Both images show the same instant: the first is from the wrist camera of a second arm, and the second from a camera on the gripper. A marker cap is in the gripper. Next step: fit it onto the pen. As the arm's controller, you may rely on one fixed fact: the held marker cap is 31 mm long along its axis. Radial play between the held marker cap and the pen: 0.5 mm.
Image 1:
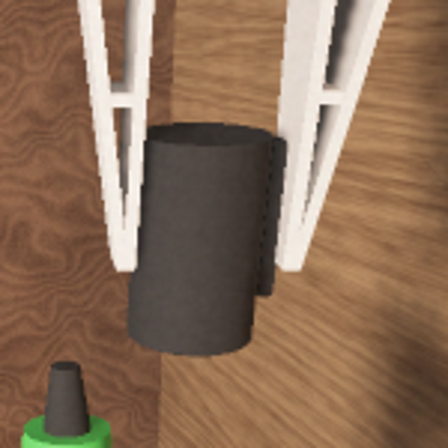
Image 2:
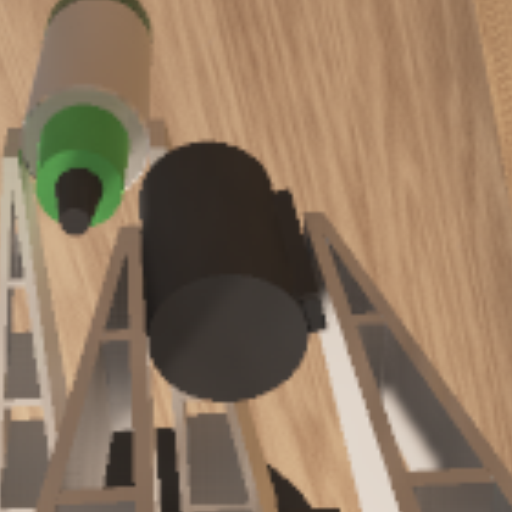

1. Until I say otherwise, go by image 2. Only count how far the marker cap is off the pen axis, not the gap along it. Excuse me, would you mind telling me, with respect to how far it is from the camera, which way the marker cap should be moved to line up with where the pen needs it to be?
Farther from the camera
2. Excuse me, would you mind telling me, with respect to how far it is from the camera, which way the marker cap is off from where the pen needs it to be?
Too near the camera
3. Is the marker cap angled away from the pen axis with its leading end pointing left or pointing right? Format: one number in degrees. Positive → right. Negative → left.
-3
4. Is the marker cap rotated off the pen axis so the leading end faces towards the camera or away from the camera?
Towards
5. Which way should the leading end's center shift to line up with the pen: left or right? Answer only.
Left
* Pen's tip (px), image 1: (65, 365)
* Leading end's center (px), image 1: (188, 333)
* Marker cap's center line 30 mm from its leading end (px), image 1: (203, 140)
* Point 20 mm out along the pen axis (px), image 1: (63, 237)
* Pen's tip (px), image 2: (74, 222)
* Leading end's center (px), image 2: (205, 198)
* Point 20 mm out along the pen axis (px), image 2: (65, 297)
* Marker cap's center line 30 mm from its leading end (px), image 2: (226, 334)
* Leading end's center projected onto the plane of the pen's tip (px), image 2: (204, 188)
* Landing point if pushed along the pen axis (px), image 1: (187, 352)
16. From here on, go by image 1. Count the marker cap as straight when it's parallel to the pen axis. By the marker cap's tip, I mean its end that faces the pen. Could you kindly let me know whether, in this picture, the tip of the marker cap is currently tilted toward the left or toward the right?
The tip is tilted toward the left.
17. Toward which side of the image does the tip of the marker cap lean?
Left
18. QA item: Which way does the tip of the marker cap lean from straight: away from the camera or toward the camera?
The tip leans 4° away from the camera.
